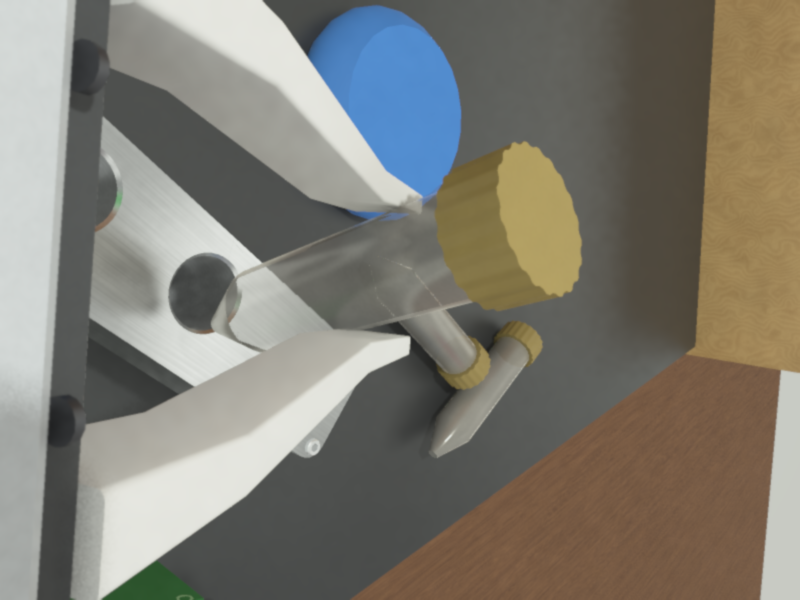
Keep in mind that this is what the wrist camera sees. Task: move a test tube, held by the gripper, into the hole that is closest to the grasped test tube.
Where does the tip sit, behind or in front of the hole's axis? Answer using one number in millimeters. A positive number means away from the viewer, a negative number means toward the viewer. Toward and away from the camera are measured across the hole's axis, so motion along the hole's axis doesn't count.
-5.6
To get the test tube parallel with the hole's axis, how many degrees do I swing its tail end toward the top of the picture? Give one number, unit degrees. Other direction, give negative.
-18
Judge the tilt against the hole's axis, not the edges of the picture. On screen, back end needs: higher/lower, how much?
Lower, 18°
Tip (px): [220, 324]
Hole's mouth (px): [207, 293]
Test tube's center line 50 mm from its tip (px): [325, 289]
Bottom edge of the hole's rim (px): [197, 330]
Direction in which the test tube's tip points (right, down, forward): [-0.73, 0.21, 0.65]
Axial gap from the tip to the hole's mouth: 20.7 mm
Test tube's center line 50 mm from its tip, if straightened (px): [325, 351]
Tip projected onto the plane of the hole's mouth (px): [185, 315]
